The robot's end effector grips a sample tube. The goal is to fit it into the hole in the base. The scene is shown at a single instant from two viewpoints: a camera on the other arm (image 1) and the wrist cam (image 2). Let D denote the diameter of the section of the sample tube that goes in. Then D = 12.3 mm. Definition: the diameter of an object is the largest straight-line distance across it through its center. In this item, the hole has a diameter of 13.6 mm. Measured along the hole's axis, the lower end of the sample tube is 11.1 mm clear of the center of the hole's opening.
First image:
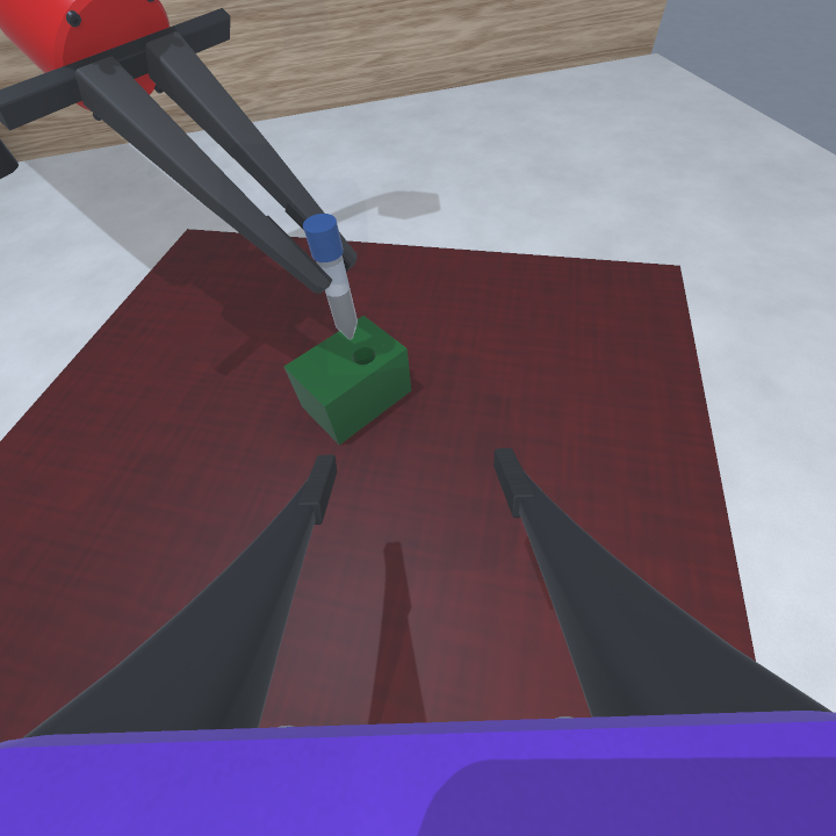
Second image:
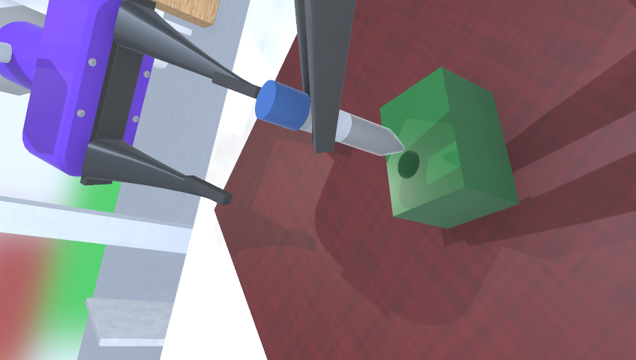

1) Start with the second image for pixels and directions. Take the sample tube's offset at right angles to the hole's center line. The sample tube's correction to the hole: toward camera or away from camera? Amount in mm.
Away from camera, 4.6 mm.

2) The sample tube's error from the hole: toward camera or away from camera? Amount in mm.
Toward camera, 4.6 mm.

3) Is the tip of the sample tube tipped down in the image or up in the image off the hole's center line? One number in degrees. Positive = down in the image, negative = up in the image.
1

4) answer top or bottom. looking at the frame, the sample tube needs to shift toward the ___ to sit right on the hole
bottom

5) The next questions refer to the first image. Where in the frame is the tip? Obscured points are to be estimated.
(350, 337)

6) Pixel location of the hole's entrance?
(364, 355)

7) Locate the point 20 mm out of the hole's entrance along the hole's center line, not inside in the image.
(358, 330)

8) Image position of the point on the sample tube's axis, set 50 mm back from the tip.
(330, 261)

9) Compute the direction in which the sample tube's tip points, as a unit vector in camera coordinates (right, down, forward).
[0.08, 0.57, 0.82]

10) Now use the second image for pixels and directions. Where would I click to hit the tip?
(402, 148)

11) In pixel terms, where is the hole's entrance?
(408, 164)

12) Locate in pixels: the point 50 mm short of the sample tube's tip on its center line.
(309, 115)

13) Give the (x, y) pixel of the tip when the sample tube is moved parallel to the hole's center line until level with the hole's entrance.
(419, 154)

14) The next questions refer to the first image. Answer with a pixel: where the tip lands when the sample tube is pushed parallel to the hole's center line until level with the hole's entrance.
(353, 351)
